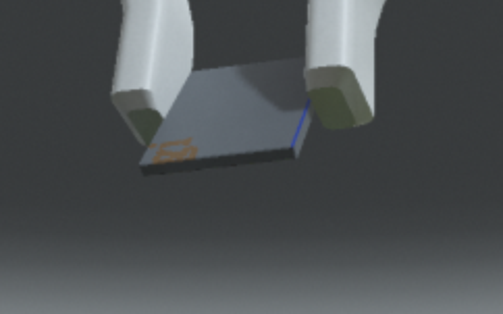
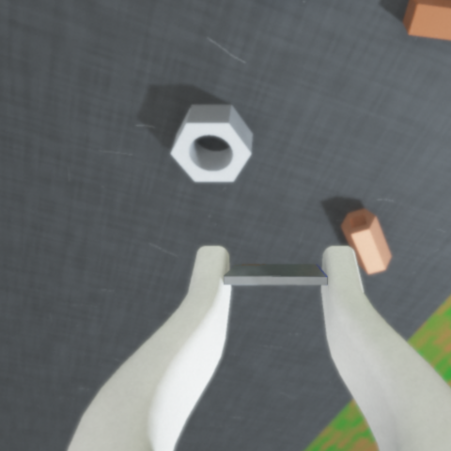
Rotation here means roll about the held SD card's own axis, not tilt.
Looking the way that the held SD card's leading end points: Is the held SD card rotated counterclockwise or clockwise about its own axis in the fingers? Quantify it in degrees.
0°
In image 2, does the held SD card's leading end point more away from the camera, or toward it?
Away
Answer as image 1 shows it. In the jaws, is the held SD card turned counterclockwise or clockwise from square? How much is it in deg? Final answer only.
0°
